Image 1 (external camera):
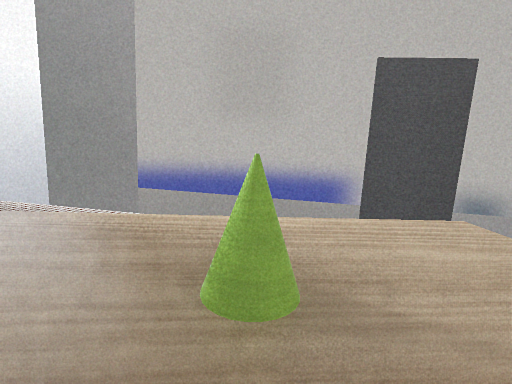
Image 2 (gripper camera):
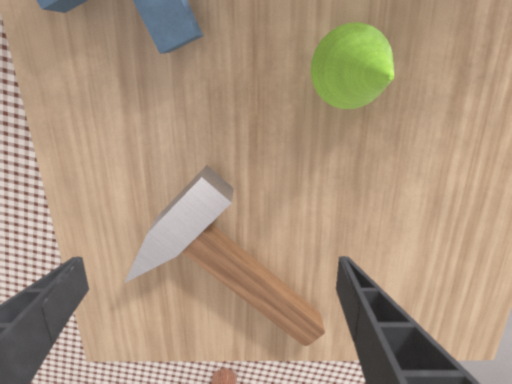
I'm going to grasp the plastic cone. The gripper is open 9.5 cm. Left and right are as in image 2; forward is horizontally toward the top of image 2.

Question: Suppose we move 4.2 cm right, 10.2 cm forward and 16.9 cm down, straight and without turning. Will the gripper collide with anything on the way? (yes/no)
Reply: yes

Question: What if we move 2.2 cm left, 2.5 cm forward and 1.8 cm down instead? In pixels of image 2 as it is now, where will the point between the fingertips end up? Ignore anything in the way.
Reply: (158, 192)

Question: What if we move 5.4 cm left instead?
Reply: (69, 273)

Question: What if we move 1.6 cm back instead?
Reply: (213, 307)

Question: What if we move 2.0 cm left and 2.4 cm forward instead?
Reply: (150, 215)
